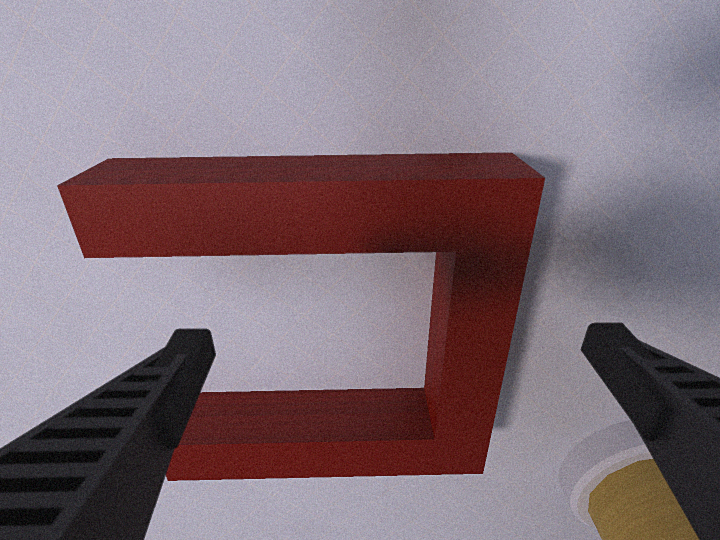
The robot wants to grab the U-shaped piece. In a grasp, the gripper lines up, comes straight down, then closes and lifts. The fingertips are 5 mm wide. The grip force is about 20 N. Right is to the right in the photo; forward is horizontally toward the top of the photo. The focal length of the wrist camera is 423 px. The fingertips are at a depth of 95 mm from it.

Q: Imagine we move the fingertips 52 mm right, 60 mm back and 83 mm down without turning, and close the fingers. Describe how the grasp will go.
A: It's held firmly, and lifts cleanly.

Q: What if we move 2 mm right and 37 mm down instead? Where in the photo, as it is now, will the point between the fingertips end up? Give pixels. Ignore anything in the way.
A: (392, 261)

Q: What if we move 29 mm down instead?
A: (389, 274)

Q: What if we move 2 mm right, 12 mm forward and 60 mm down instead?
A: (391, 196)

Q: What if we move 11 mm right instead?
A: (448, 338)

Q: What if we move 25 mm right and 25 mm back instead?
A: (492, 416)

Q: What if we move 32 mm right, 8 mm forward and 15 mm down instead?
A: (523, 272)

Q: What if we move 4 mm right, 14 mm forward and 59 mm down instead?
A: (397, 191)

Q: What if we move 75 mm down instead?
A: (380, 213)
